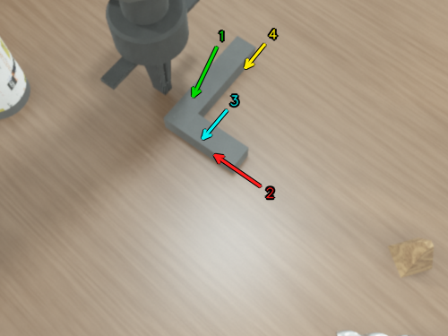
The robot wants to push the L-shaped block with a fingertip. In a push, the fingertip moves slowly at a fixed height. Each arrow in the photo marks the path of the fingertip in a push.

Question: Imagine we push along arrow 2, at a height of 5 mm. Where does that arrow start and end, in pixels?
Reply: From (260, 186) to (215, 155)

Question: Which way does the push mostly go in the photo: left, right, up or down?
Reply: left

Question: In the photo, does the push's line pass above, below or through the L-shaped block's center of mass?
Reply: Below it

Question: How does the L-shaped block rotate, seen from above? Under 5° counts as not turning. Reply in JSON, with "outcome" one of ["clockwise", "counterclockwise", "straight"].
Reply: {"outcome": "clockwise"}
